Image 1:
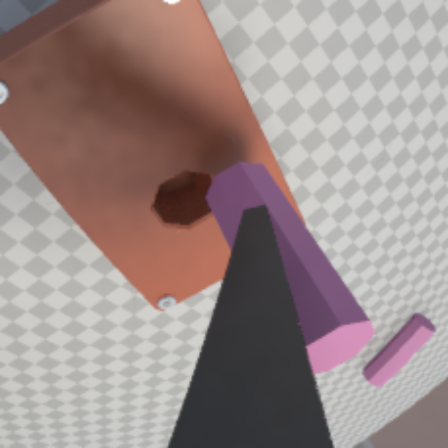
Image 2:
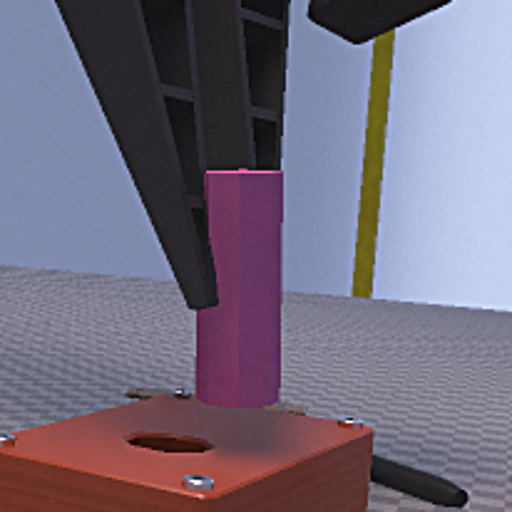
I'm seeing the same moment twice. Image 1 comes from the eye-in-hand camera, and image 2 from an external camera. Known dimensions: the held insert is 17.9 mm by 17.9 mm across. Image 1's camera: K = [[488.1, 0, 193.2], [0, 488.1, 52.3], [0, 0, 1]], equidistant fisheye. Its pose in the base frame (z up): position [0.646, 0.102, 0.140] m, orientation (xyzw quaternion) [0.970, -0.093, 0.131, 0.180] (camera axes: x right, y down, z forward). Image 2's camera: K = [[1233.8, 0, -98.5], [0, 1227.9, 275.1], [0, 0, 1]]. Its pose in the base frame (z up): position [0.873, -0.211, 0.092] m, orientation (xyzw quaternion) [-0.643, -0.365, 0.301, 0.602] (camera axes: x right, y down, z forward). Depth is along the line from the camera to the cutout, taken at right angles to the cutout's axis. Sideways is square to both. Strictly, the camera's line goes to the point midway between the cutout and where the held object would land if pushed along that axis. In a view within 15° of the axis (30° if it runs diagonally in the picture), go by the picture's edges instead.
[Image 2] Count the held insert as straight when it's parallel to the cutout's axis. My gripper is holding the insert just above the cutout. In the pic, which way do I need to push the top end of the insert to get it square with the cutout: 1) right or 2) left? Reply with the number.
1
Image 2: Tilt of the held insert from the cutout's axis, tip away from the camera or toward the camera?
away
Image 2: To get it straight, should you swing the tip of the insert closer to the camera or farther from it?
closer
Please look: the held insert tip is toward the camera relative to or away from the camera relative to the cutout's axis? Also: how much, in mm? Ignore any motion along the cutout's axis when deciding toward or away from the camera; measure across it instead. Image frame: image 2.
1.8 mm toward
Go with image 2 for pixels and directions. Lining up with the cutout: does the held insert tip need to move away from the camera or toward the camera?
away
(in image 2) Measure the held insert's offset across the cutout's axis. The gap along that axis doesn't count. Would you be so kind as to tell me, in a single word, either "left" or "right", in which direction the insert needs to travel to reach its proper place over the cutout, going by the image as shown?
left
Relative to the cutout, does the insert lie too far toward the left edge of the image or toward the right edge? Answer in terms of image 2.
It lies too far toward the right edge.
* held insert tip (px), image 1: (239, 189)
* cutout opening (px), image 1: (187, 201)
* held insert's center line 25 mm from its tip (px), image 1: (276, 253)
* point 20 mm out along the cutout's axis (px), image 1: (208, 243)
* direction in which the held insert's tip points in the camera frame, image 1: [-0.28, -0.40, 0.87]
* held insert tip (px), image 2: (237, 399)
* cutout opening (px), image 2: (168, 442)
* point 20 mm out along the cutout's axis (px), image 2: (174, 361)
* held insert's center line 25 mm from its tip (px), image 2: (238, 295)
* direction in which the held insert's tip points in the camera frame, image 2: [0.02, 0.99, 0.12]
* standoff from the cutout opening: 12.4 mm
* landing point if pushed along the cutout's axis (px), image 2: (233, 450)
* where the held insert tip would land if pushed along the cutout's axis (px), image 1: (224, 165)
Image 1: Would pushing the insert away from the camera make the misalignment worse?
No
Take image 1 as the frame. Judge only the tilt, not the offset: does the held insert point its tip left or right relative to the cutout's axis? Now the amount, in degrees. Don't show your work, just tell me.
2.2° right
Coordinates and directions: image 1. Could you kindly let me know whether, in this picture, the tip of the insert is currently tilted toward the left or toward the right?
The tip is tilted toward the right.
